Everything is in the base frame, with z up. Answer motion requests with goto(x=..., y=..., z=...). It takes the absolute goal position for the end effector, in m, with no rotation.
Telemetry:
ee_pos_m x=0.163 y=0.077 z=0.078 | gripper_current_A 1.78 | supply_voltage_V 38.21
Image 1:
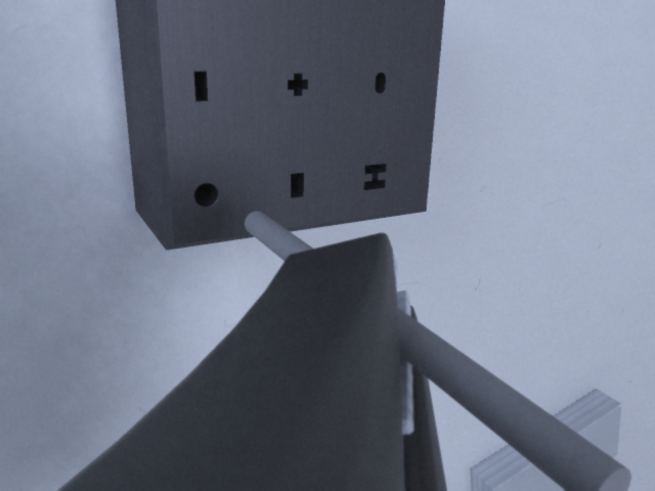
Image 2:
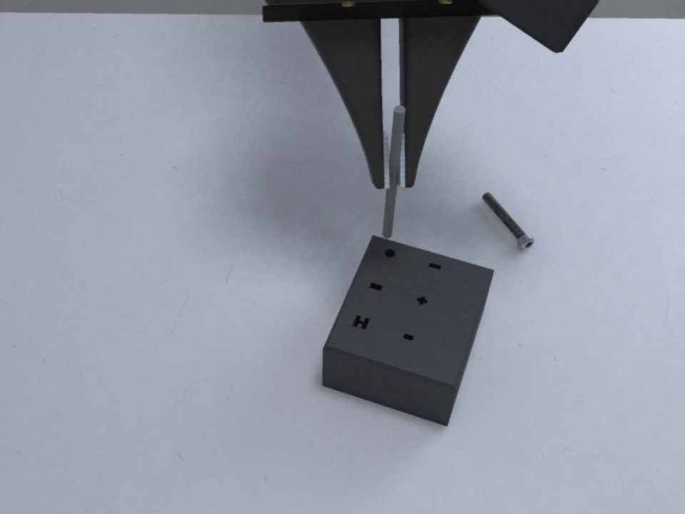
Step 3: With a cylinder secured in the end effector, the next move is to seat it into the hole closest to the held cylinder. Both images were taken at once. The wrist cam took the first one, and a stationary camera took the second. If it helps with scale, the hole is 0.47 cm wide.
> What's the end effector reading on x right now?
0.163
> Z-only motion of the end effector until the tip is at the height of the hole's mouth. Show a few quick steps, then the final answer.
Now at x=0.163 y=0.077 z=0.078
Move by x=0.000 y=0.000 z=-0.016
x: 0.163 + 0.000 = 0.163
y: 0.077 + 0.000 = 0.077
z: 0.078 - 0.016 = 0.062
=> goto(x=0.163, y=0.077, z=0.062)
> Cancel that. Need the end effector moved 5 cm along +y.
goto(x=0.163, y=0.127, z=0.078)
